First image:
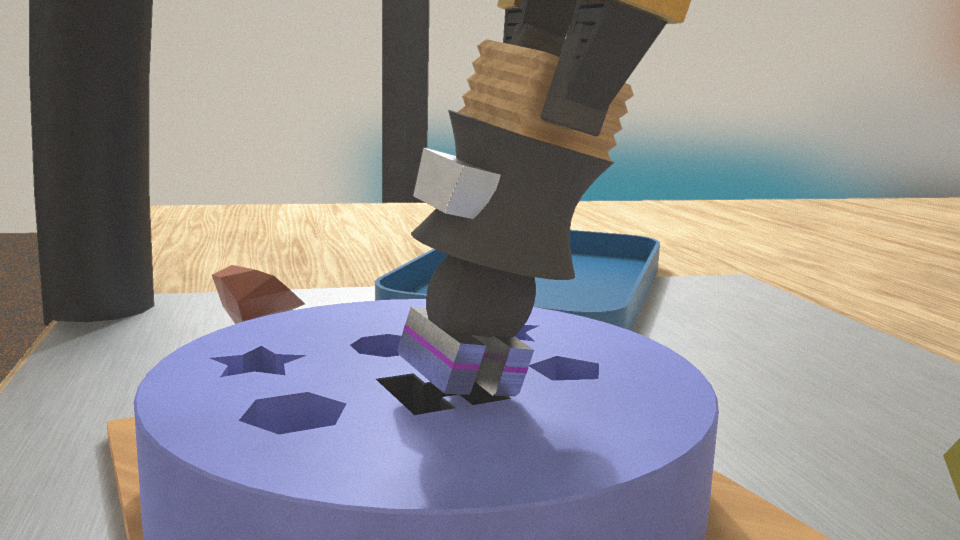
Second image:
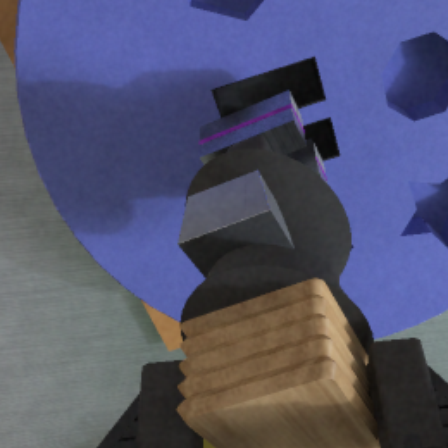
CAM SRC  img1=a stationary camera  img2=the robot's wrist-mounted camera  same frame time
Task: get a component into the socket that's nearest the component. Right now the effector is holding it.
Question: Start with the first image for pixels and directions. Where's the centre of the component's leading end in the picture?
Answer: x=456, y=375

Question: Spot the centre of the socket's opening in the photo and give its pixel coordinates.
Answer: x=441, y=388

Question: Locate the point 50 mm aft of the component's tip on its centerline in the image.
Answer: x=513, y=201

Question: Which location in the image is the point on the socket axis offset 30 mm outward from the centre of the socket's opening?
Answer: x=443, y=283

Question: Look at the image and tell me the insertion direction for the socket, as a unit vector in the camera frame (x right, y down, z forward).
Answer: [-0.03, 0.97, 0.22]

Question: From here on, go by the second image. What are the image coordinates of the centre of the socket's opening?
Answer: x=278, y=124

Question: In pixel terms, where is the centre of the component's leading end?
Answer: x=264, y=143

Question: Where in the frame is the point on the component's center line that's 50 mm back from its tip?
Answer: x=276, y=281

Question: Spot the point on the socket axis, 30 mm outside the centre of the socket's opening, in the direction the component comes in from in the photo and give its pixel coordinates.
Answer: x=291, y=165

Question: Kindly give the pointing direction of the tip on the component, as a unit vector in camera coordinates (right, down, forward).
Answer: [-0.10, -0.76, 0.64]

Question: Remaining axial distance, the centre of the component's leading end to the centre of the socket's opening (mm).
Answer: 5.3 mm

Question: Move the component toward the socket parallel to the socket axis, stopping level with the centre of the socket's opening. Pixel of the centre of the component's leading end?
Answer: x=262, y=136

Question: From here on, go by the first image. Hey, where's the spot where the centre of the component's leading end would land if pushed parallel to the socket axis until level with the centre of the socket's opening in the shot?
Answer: x=456, y=393

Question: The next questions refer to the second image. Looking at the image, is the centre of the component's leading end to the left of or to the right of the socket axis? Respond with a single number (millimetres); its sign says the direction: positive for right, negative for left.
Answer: -5.2

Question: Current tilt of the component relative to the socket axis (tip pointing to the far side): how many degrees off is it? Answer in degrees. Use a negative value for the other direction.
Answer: -15

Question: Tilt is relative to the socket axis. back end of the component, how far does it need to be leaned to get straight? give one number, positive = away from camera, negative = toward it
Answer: -15°

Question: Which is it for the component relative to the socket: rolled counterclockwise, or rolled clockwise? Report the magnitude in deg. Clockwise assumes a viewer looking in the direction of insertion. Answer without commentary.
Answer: counterclockwise, 8°

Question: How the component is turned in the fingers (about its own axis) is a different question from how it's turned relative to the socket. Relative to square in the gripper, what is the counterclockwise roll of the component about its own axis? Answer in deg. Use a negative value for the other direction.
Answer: 20

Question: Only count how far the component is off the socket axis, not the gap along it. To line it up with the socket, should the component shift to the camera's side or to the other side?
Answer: the camera's side

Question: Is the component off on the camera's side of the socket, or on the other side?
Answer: the other side

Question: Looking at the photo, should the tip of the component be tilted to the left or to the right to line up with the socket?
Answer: To the left.

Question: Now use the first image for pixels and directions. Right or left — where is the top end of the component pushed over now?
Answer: It is pushed over to the right.

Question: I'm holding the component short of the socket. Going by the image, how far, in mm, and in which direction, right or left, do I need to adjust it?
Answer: 4.1 mm, left

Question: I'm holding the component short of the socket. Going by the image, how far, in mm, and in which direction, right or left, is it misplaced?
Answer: 4.1 mm, right
